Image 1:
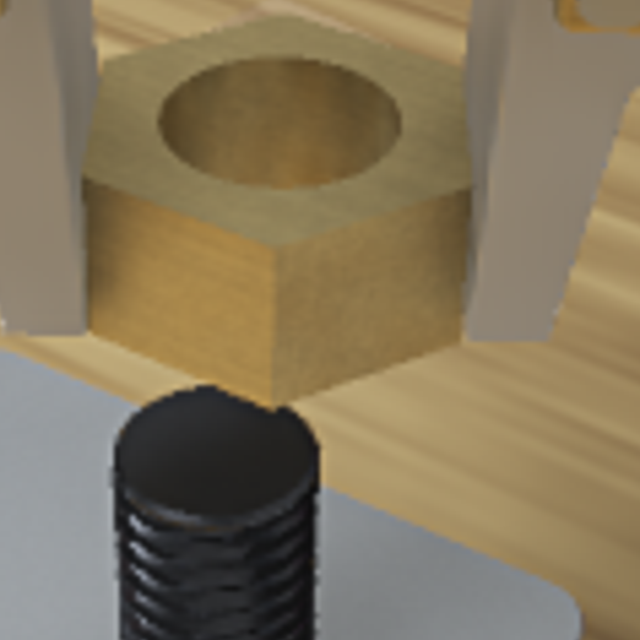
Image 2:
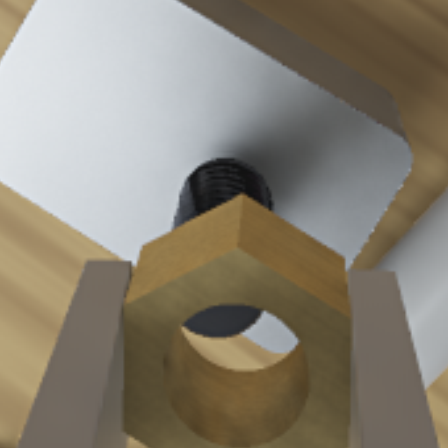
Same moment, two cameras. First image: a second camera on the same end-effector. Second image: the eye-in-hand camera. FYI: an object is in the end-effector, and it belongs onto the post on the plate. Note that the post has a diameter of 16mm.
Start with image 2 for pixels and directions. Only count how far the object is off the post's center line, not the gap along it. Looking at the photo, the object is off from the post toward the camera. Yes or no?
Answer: Yes
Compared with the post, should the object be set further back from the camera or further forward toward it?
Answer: Further back
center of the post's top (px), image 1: [215, 448]
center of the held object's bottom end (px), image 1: [277, 277]
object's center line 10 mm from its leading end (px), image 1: [279, 163]
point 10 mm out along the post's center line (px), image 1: [214, 344]
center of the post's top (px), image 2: [214, 287]
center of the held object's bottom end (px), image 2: [241, 306]
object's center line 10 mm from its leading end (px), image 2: [237, 356]
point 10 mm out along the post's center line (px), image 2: [208, 329]
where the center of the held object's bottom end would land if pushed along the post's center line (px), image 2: [245, 256]
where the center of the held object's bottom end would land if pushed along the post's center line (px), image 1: [276, 407]
